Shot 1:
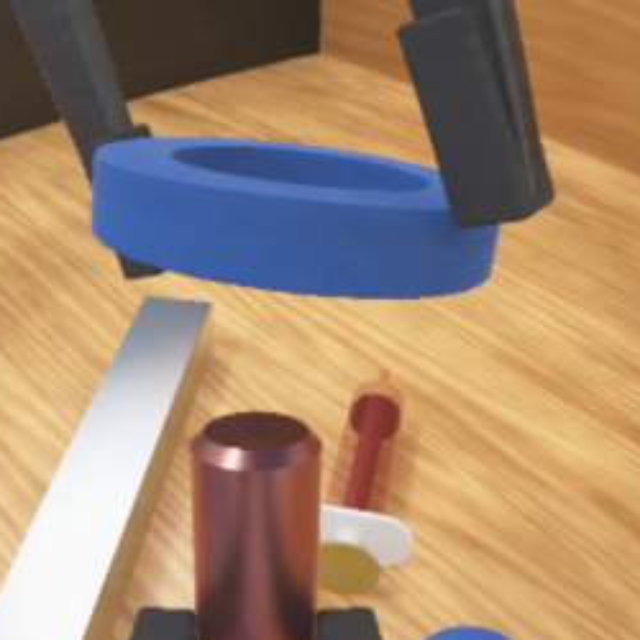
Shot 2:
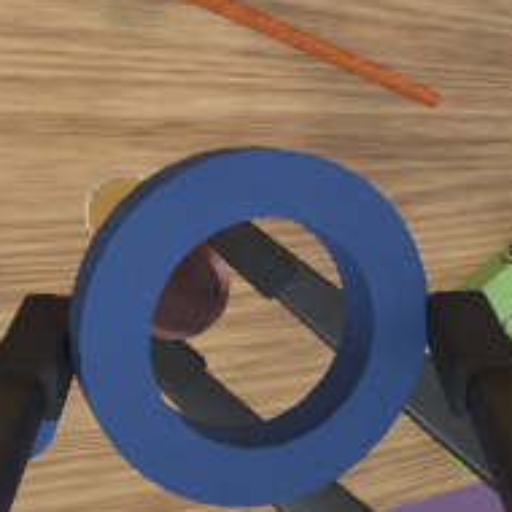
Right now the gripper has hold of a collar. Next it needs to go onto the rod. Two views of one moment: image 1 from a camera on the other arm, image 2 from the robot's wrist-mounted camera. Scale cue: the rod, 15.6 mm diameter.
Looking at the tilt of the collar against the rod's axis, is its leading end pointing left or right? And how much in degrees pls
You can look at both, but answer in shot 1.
left, 6°
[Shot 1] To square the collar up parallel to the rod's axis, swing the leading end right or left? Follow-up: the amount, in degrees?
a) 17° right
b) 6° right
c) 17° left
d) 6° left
b
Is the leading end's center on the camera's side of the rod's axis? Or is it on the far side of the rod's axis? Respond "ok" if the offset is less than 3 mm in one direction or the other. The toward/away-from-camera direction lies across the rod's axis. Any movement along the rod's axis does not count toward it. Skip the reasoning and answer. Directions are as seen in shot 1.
ok
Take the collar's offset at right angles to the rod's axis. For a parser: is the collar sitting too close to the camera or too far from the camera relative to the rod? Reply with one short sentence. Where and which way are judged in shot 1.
It is too close to the camera.
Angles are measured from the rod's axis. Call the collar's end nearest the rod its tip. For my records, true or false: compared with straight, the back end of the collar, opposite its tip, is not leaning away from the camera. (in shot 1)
True
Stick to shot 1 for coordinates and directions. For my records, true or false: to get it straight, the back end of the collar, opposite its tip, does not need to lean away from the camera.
False
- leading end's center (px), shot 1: (292, 239)
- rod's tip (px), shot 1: (256, 429)
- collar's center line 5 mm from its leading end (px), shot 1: (297, 193)
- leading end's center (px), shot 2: (242, 320)
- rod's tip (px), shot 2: (179, 291)
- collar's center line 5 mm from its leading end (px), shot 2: (257, 330)
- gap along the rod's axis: 22 mm
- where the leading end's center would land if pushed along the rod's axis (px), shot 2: (207, 281)
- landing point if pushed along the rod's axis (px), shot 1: (289, 436)
